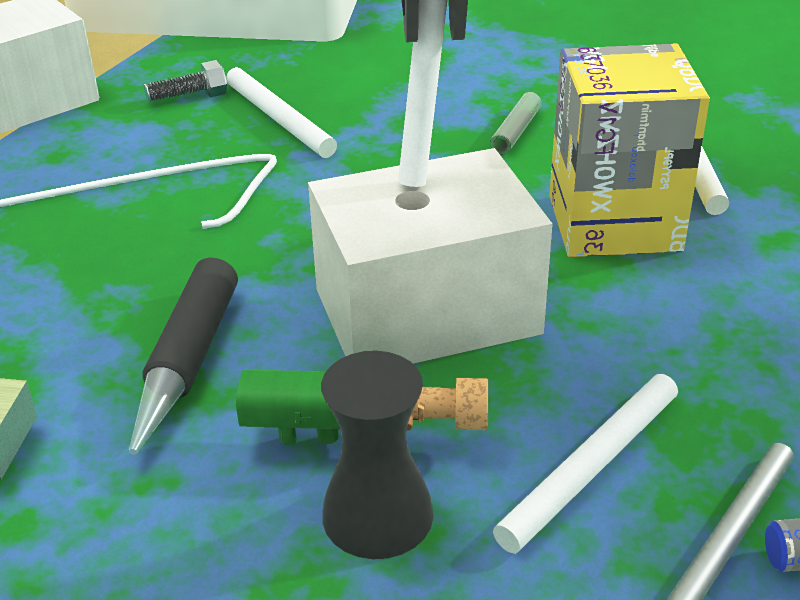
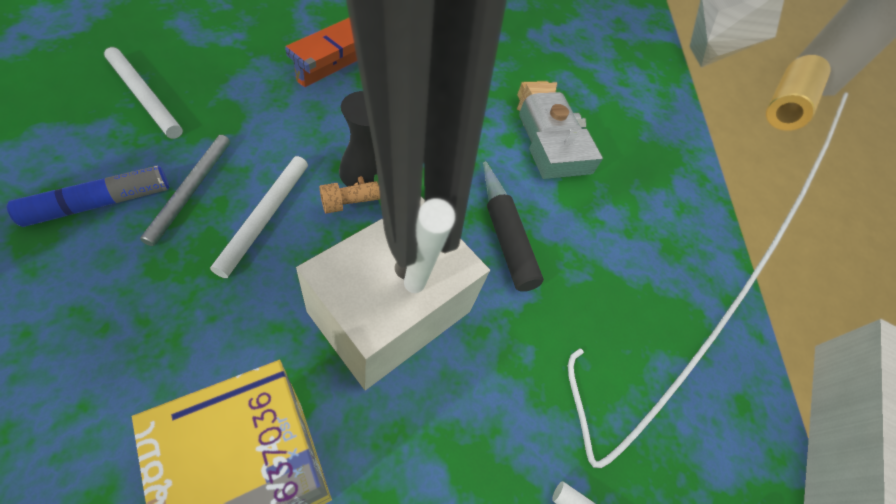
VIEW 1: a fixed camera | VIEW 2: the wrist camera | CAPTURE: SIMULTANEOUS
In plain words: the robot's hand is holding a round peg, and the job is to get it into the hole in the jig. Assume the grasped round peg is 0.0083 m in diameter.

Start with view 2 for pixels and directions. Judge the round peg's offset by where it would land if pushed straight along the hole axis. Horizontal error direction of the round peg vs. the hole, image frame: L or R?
R
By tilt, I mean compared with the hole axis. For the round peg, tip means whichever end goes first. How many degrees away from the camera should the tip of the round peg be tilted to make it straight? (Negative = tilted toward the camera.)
-16°
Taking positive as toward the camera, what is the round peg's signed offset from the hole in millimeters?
+6.4 mm
